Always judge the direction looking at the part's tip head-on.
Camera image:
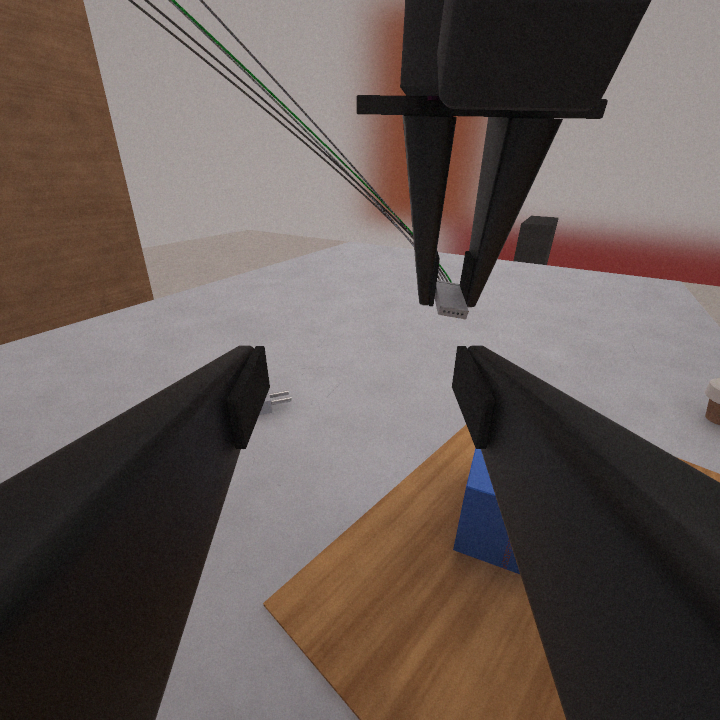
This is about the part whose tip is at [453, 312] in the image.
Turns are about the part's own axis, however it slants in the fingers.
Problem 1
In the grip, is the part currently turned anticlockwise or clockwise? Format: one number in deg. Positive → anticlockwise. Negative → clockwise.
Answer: -8
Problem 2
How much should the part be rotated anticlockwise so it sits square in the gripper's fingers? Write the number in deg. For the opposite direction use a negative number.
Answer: +8
